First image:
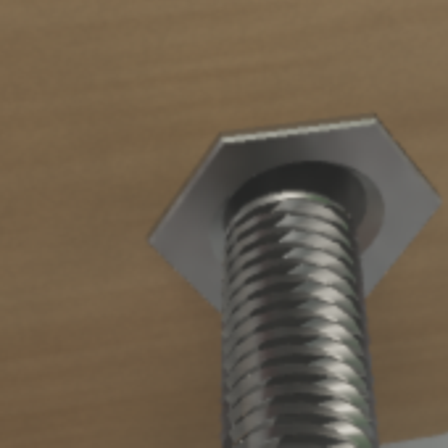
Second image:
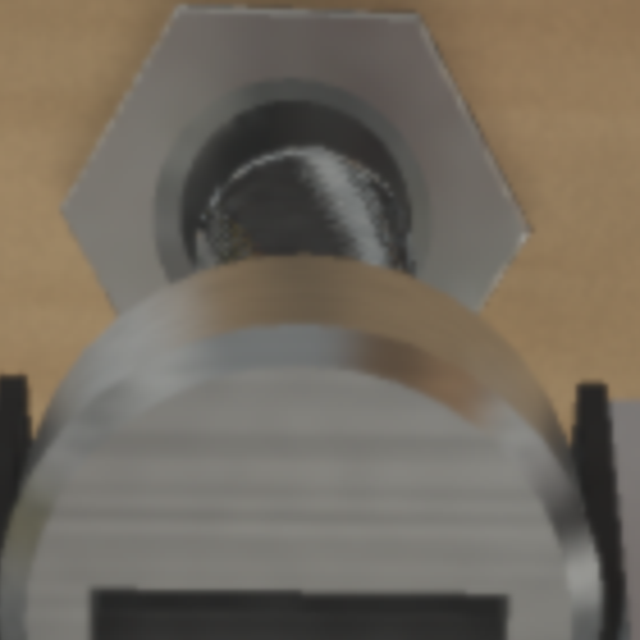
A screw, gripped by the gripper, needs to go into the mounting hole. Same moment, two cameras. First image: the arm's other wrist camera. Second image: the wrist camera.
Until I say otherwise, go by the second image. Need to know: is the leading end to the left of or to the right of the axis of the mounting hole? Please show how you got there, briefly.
Leading end at [304, 251], mounting hole at [291, 221]
Gap along the axis ≈ 3.6 mm
Pushed straight in, it lands at [311, 244]
Its miss has a component of 19.9 px to the right
Scale that way ≈ 13.47 px/mm
Offset = 19.9 / 13.47 = 1.5 mm
Final answer: right
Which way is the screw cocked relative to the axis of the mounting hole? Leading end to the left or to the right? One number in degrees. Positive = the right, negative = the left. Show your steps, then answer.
Leading end at [304, 251]
50 mm back along its center line: [301, 474]
If it were straight, that would be at [174, 380]
The difference has a component of 123.4 px to the right
At about 17.38 px/mm, that's 123.4 / 17.38 = 7.1 mm
Its back end leans asin(7.1 / 50) = 8° that way, so its leading end points to the left
Final answer: -8
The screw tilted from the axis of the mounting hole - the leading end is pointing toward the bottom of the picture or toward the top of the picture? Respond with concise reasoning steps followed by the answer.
Leading end at [304, 251]
50 mm back along its center line: [301, 474]
If it were straight, that would be at [174, 380]
The difference has a component of 93.6 px toward the bottom of the picture
At about 17.29 px/mm, that's 93.6 / 17.29 = 5.4 mm
Its back end leans asin(5.4 / 50) = 6° that way, so its leading end points toward the top of the picture
Final answer: up
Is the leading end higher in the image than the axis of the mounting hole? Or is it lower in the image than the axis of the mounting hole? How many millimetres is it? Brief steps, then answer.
Leading end at [304, 251], mounting hole at [291, 221]
Gap along the axis ≈ 3.6 mm
Pushed straight in, it lands at [311, 244]
Its miss has a component of 22.6 px toward the bottom of the picture
Scale that way ≈ 13.6 px/mm
Offset = 22.6 / 13.6 = 1.7 mm
Final answer: lower, 1.7 mm
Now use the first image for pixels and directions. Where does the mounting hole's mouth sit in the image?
[297, 224]
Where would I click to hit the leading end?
[290, 240]
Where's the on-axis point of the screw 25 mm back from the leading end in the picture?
[298, 410]
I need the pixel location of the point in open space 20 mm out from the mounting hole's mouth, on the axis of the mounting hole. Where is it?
[331, 364]
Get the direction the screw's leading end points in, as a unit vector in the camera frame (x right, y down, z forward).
[-0.06, -0.48, 0.87]
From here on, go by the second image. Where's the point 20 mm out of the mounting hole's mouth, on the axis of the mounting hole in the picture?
[246, 262]
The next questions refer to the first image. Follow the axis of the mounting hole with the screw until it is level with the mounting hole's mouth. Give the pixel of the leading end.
[285, 216]
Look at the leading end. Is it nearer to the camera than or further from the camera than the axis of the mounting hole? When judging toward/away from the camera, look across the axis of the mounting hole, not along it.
nearer
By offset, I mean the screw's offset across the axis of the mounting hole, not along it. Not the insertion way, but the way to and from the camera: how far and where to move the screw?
1.9 mm farther from the camera
